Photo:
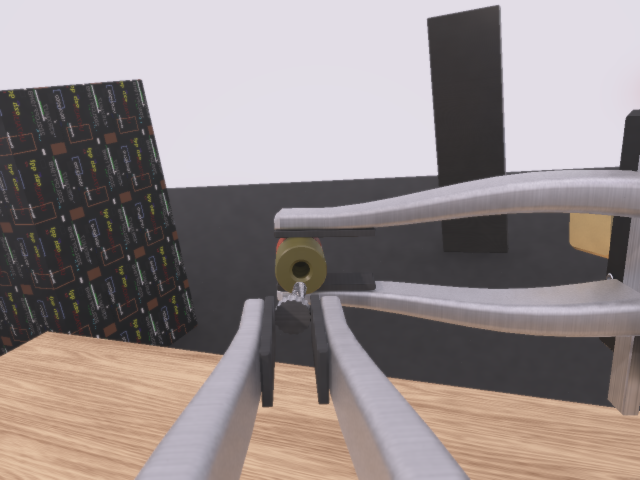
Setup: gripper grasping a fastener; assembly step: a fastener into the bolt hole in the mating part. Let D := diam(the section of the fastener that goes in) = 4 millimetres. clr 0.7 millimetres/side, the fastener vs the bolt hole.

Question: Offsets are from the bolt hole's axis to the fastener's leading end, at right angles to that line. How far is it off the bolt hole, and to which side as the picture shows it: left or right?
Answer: 1 mm to the left
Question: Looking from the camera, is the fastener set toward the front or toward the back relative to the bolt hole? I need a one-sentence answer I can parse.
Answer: It is set toward the back.
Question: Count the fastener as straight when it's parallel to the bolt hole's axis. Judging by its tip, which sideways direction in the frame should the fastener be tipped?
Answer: Left
